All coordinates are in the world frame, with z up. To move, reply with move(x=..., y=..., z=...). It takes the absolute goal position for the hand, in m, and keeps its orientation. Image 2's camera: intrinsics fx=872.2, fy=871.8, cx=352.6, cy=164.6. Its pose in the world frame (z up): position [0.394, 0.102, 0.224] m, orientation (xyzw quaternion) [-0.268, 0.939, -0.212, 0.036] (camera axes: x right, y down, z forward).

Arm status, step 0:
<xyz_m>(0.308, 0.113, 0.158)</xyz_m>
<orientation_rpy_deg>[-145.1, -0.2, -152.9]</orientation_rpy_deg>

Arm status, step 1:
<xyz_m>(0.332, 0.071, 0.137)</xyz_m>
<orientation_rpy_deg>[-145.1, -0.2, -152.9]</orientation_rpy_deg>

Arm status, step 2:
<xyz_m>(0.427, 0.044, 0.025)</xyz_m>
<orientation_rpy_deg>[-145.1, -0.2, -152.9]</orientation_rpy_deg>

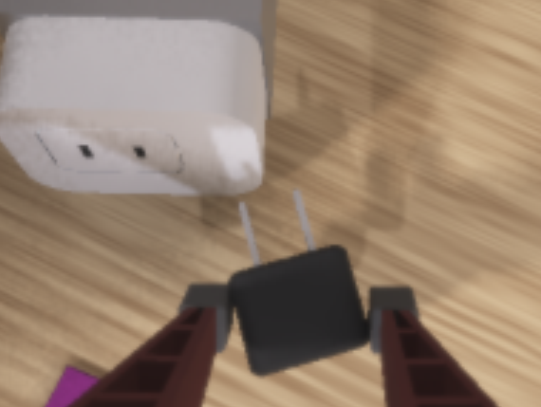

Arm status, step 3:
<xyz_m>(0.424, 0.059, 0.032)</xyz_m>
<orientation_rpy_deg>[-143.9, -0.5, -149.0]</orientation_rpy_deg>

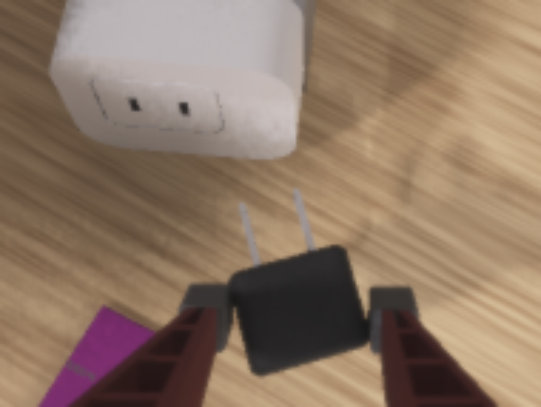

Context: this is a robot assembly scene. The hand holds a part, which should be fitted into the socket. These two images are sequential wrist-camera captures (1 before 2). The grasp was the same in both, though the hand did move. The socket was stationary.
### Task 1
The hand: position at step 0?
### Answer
(0.308, 0.113, 0.158)
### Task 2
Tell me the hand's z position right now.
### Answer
0.032 m
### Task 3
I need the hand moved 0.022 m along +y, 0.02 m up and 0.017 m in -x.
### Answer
move(x=0.407, y=0.081, z=0.052)
